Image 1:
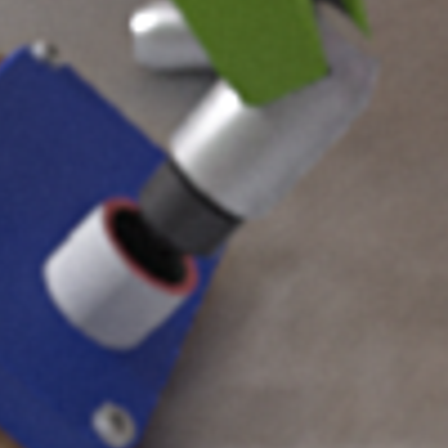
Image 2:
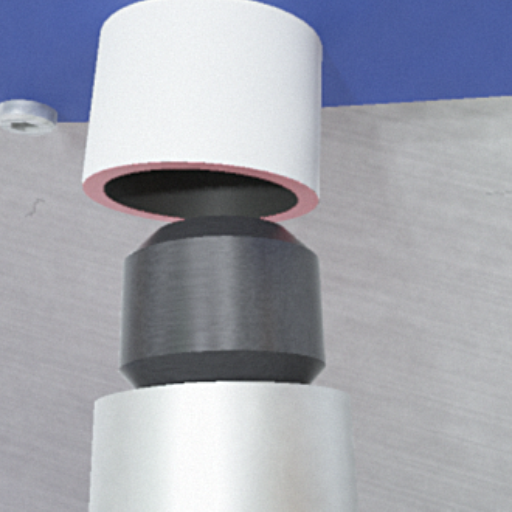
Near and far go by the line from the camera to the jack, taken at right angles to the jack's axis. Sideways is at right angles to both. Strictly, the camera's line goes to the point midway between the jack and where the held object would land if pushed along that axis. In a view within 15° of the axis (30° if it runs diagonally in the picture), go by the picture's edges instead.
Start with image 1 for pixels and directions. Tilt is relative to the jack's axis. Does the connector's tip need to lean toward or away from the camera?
It needs to lean away from the camera.
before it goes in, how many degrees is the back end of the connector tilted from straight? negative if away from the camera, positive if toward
-5°
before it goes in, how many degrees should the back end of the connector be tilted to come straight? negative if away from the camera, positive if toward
+5°
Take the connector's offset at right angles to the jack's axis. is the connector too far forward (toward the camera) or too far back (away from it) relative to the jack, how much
too far back, 2 mm
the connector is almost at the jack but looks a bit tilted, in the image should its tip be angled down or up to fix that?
its tip should be angled up.
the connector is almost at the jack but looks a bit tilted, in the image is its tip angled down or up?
its tip is angled down.
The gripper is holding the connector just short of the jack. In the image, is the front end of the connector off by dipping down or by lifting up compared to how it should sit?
down
